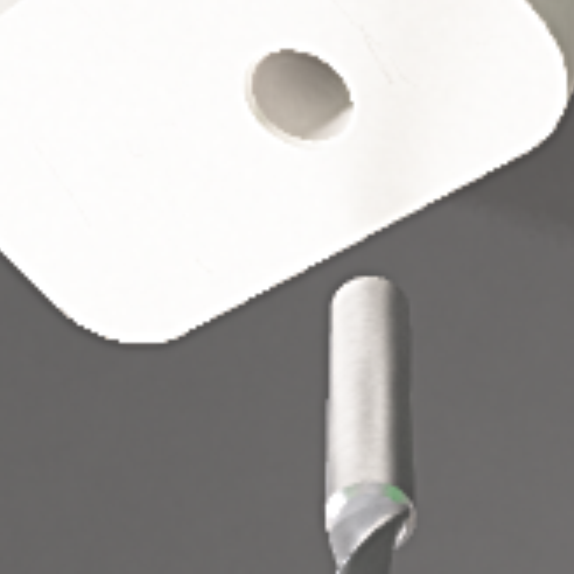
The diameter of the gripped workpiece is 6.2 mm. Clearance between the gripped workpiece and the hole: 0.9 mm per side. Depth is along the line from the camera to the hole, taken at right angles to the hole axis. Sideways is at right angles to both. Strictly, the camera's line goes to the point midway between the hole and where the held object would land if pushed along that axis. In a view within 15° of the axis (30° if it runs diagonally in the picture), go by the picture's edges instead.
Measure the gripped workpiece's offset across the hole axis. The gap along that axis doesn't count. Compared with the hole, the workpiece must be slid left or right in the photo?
Left
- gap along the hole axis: 3.1 mm
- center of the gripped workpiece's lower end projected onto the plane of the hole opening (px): [383, 283]
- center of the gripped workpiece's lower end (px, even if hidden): [370, 307]
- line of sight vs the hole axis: 42°
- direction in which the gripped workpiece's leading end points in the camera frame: [-0.01, -0.60, 0.80]
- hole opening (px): [299, 99]

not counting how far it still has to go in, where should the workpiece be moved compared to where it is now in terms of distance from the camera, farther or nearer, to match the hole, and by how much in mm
nearer, 12.2 mm
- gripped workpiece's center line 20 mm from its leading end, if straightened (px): [279, 481]

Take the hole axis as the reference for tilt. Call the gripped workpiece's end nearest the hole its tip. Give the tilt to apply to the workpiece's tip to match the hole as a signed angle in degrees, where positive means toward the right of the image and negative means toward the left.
+12°

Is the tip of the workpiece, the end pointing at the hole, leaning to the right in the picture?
No

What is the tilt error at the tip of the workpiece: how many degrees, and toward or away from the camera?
19° away from the camera
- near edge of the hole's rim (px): [318, 62]
